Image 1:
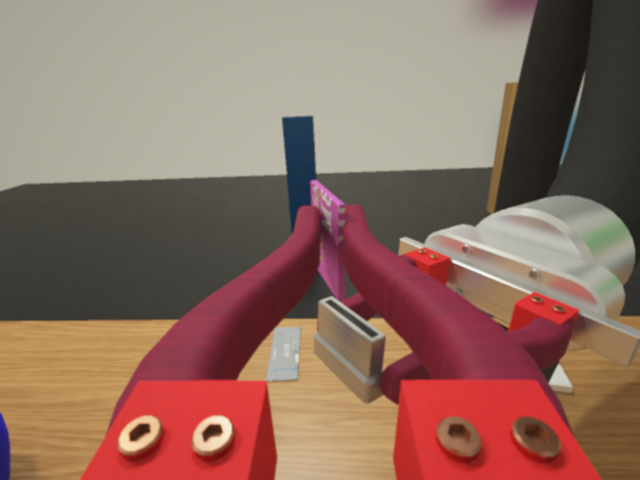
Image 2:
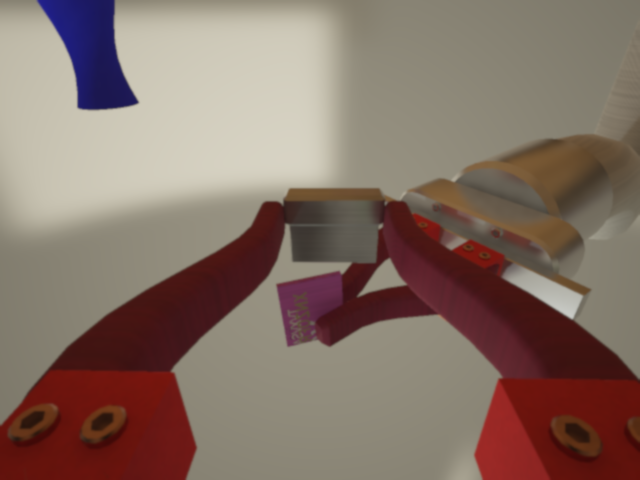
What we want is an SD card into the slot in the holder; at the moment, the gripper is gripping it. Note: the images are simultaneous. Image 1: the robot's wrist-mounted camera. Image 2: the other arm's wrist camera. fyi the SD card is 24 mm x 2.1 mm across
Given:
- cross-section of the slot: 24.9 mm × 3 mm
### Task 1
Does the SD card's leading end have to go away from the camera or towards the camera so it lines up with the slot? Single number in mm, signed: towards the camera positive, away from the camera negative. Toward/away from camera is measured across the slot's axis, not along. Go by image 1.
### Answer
5.2

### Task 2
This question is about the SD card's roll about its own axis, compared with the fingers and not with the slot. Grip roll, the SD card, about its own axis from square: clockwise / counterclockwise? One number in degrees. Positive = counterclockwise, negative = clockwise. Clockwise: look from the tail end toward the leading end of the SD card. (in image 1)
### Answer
20.4

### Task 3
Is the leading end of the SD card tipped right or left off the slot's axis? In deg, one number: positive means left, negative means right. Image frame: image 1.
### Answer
-2.4

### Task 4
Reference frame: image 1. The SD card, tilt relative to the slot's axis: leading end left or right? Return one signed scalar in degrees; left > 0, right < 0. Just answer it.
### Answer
-2.4

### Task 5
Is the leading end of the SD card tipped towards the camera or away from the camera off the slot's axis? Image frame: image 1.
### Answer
away

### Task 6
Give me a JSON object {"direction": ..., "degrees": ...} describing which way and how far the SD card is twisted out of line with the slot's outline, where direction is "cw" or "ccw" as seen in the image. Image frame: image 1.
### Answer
{"direction": "cw", "degrees": 15.7}
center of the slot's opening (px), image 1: [349, 316]
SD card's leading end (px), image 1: [328, 281]
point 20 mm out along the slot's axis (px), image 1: [353, 262]
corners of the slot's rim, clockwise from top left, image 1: [324, 301], [331, 299], [379, 334], [371, 337]
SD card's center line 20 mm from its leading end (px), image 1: [327, 227]
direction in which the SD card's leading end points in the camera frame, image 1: [0.03, 0.89, 0.45]
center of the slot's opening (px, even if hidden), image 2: [333, 258]
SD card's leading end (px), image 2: [308, 278]
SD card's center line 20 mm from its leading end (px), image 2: [313, 317]
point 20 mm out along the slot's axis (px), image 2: [333, 305]
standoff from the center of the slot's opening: 10.1 mm
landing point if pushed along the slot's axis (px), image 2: [307, 254]
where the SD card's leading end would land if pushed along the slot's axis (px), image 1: [327, 306]

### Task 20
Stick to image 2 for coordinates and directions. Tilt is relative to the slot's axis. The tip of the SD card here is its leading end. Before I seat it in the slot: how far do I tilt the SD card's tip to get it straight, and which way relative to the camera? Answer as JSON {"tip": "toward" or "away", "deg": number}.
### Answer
{"tip": "away", "deg": 5.3}

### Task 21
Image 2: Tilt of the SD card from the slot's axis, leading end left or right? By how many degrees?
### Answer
3.1 degrees left

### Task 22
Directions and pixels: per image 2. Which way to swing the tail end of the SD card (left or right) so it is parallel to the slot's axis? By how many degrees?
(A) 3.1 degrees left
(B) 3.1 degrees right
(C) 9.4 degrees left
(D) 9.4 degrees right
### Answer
A

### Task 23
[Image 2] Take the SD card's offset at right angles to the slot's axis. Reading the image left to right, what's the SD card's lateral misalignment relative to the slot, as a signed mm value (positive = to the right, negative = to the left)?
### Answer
-8.9 mm
